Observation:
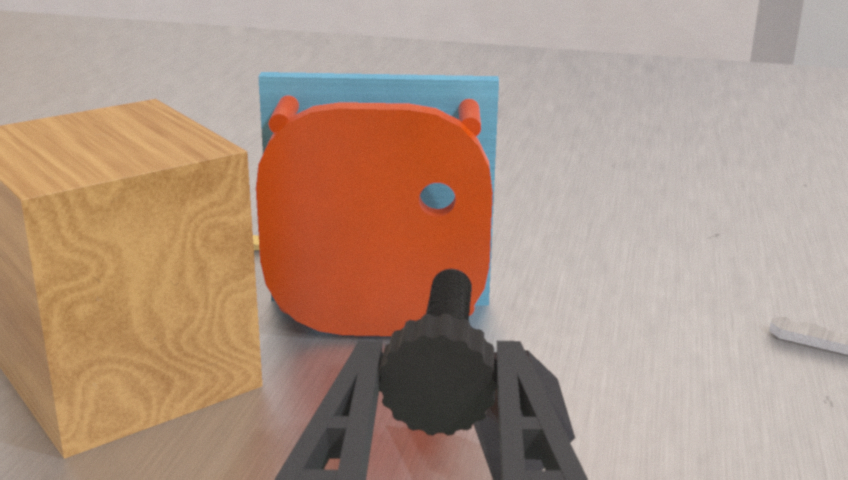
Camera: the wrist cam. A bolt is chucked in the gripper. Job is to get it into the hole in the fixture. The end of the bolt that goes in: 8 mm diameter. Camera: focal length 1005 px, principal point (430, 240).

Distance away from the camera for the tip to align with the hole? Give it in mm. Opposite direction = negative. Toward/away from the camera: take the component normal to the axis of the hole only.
0.2

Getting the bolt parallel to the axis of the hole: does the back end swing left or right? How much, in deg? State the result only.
4 degrees right

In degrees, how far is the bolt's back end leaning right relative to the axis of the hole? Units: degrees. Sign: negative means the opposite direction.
-4

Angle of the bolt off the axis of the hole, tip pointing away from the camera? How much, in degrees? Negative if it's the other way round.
0

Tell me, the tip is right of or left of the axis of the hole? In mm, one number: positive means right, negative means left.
3.1

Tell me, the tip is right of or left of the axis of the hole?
Right

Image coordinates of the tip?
(451, 286)

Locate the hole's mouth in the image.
(437, 199)

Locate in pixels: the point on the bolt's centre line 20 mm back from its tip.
(443, 339)

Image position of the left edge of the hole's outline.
(419, 199)

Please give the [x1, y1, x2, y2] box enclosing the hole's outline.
[419, 182, 455, 216]

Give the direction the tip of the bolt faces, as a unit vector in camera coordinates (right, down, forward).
[0.09, -0.42, 0.90]

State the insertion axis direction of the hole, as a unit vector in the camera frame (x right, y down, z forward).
[0.01, -0.42, 0.91]

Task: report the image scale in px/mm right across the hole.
4.3

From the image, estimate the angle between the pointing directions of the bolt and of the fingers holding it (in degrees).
3

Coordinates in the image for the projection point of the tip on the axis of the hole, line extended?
(435, 287)

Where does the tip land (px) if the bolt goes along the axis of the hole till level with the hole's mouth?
(450, 199)

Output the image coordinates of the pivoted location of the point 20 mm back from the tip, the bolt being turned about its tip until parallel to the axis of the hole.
(452, 338)

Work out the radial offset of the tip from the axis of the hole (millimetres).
3.1
